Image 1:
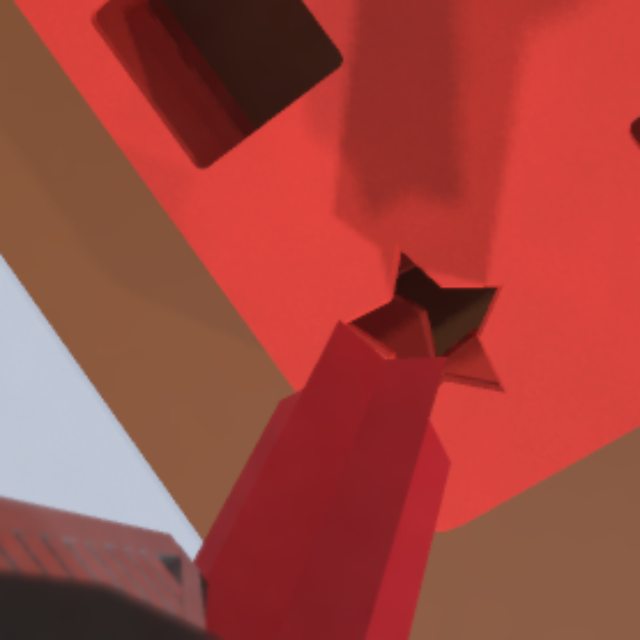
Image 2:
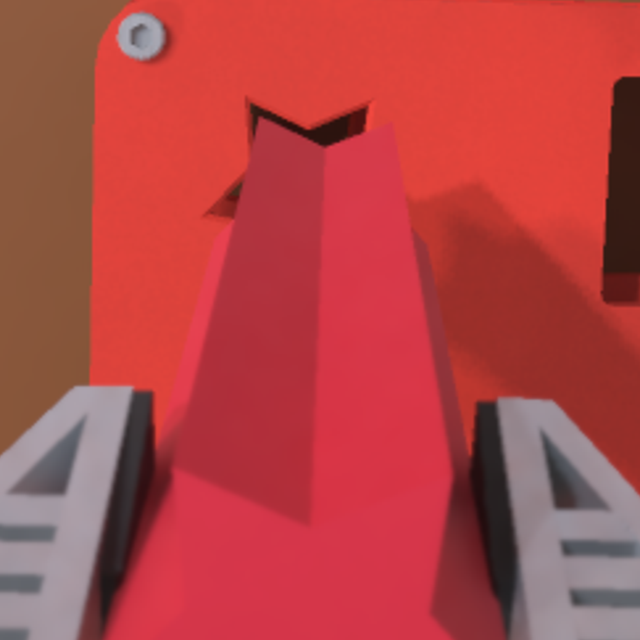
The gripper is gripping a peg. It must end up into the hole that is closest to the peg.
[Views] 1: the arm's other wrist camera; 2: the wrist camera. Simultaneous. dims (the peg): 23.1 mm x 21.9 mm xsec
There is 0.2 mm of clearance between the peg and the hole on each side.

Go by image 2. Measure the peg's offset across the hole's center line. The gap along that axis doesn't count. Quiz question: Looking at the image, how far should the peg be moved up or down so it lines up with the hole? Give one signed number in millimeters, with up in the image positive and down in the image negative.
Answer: -1.4 mm
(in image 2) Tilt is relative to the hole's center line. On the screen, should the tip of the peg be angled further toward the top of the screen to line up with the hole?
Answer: No
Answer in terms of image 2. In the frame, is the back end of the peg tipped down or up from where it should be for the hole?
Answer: down
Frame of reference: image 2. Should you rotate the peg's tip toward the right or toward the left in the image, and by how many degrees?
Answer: Toward the left, 5°
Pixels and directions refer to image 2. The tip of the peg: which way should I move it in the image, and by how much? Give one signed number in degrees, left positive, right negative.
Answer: 5°
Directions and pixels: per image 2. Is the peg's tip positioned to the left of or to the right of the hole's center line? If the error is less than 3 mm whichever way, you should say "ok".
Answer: ok
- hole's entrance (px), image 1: (428, 332)
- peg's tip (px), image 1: (372, 405)
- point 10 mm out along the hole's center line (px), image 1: (410, 357)
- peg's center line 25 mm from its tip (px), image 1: (335, 499)
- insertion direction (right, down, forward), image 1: [0.38, -0.18, 0.91]
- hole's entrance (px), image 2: (307, 185)
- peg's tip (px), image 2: (323, 208)
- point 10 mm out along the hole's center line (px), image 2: (313, 198)
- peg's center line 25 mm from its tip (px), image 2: (320, 274)
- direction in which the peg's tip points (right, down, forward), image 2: [-0.04, -0.21, 0.98]
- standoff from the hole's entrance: 25.1 mm
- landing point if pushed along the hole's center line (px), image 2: (306, 174)
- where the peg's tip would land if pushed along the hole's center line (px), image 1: (420, 338)
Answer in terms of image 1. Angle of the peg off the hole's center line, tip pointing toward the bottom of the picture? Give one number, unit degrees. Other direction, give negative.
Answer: -1
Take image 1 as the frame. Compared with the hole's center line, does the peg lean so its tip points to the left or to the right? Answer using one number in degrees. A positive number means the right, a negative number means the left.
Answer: -7
